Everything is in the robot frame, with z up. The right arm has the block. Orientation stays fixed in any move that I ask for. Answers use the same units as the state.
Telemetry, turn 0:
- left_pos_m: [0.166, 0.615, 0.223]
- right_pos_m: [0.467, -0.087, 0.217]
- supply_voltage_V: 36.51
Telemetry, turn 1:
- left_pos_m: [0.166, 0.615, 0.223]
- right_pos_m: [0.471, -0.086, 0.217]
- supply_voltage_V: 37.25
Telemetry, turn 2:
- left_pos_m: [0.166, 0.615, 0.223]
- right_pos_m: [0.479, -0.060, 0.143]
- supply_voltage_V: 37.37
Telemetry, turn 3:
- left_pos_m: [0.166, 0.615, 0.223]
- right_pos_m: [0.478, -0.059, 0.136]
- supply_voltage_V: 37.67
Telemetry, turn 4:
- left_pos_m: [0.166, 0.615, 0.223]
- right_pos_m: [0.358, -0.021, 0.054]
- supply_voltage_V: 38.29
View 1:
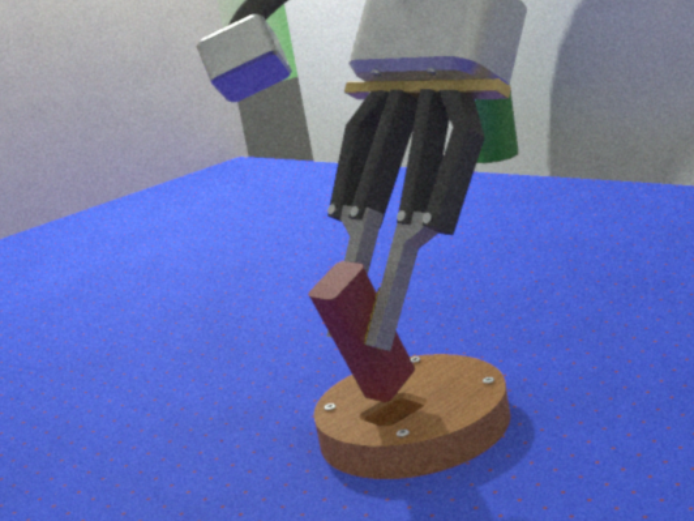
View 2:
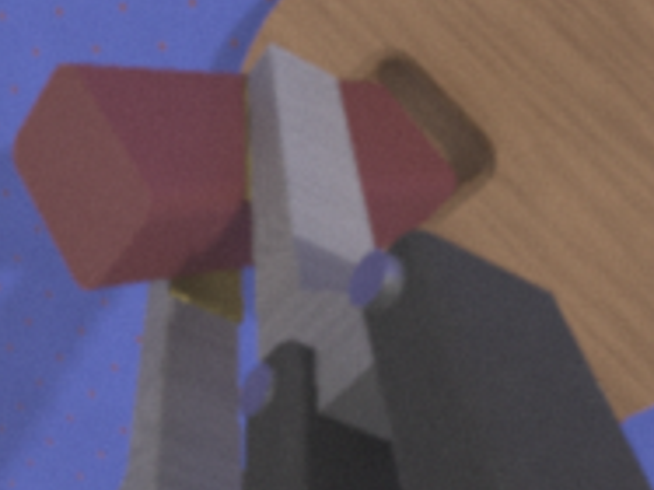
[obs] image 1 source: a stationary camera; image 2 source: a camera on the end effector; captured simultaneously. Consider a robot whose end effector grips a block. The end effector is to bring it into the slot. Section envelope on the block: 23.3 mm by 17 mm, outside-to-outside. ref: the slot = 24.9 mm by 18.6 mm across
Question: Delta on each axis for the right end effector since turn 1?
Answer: [-0.113, 0.065, -0.163]
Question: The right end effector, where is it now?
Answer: [0.358, -0.021, 0.054]
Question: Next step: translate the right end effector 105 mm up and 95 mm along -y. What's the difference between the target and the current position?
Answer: [0.000, -0.095, 0.105]
